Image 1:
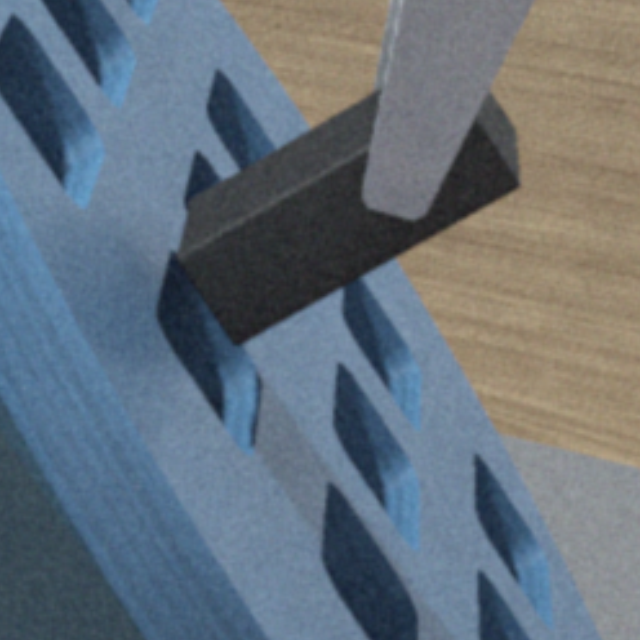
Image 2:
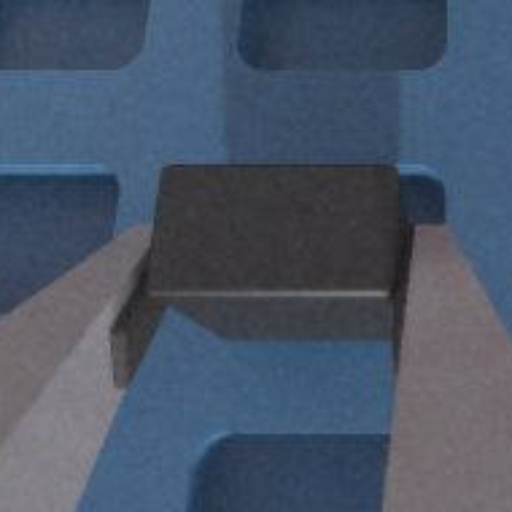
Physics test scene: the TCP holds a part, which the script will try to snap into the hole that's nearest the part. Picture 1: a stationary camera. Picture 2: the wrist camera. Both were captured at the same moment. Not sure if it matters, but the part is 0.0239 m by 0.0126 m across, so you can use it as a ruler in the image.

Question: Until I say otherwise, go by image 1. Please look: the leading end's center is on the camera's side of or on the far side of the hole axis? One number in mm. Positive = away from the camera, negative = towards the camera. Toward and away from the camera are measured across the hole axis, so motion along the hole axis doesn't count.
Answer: -1.6
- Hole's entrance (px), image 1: (210, 350)
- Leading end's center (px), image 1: (211, 272)
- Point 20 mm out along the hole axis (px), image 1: (363, 263)
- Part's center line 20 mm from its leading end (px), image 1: (364, 184)
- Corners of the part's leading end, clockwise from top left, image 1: (188, 199), (246, 286), (235, 350), (173, 258)
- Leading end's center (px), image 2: (320, 289)
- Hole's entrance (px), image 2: (330, 236)
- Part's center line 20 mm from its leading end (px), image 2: (297, 259)
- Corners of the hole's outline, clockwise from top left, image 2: (223, 163), (445, 163), (444, 313), (206, 313)
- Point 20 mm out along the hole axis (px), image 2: (310, 199)
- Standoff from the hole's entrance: 5.0 mm
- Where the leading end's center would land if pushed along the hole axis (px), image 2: (325, 295)
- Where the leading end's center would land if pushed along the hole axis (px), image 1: (173, 294)
